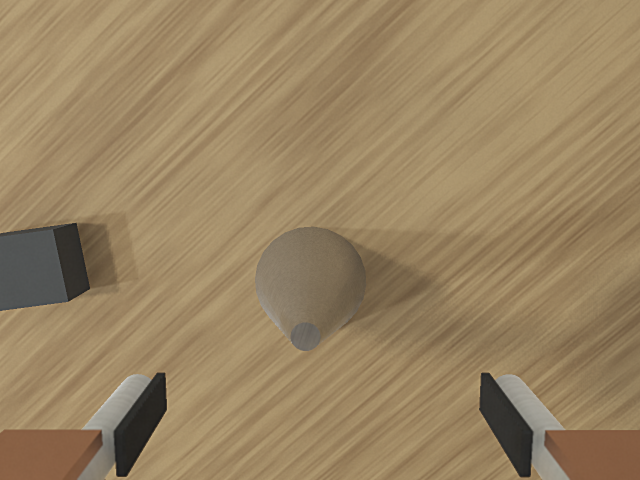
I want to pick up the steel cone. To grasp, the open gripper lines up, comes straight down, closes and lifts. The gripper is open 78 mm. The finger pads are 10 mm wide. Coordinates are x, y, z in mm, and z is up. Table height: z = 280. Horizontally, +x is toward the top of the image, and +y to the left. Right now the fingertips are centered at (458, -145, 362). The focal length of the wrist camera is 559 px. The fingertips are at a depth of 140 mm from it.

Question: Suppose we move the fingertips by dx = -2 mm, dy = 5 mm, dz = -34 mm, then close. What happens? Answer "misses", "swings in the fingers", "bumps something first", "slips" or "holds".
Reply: slips
